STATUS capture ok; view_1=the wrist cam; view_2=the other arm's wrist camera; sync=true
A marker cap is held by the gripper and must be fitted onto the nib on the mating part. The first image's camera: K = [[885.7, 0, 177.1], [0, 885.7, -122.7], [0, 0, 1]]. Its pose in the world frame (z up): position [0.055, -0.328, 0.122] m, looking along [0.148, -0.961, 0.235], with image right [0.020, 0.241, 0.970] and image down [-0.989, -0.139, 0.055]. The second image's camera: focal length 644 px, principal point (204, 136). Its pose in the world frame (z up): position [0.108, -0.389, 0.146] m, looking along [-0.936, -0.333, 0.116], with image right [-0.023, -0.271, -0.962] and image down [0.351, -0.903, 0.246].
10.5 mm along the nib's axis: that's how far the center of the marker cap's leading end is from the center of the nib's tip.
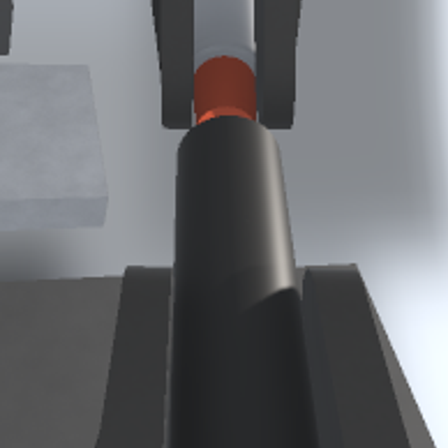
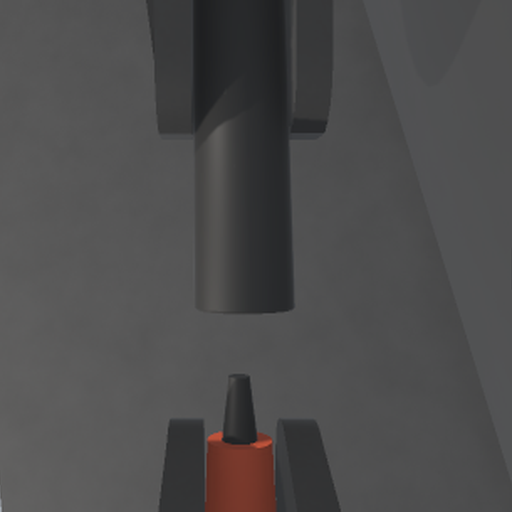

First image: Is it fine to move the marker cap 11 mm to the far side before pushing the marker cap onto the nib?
Yes. It's already straight, so go ahead.
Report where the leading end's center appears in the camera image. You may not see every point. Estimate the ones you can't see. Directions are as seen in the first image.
(228, 156)
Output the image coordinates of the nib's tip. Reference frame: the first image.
(227, 170)
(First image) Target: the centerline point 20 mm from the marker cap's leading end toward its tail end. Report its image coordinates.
(235, 281)
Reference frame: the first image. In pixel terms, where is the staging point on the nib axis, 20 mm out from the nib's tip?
(232, 281)
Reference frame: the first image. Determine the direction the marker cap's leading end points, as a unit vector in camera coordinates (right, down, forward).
[0.02, -0.37, 0.93]
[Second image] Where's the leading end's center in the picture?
(244, 309)
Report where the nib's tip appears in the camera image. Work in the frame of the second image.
(239, 376)
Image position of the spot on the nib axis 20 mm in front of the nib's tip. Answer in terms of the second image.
(237, 236)
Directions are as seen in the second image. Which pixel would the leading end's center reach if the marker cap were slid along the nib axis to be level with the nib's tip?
(245, 393)
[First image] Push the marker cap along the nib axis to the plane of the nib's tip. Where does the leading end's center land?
(226, 106)
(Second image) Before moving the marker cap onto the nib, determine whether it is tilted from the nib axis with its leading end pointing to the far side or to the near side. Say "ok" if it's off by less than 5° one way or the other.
ok
